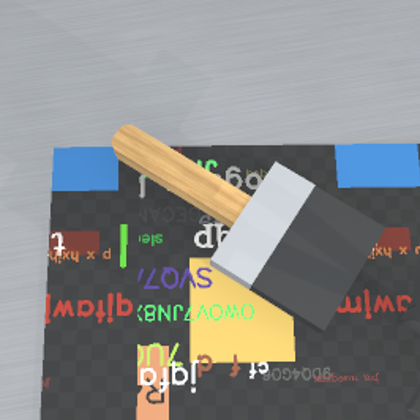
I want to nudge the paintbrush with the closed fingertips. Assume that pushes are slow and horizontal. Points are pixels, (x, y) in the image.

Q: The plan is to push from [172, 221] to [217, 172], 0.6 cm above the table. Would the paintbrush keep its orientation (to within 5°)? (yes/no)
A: no
